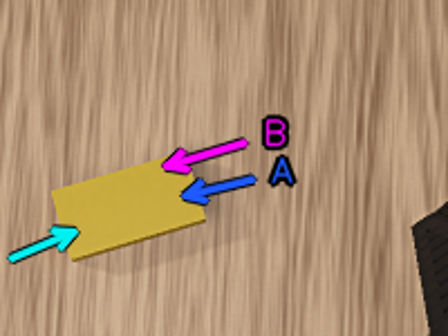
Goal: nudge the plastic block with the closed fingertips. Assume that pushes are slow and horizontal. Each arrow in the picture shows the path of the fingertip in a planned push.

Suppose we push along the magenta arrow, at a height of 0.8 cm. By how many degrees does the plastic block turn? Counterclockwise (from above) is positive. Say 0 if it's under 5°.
11
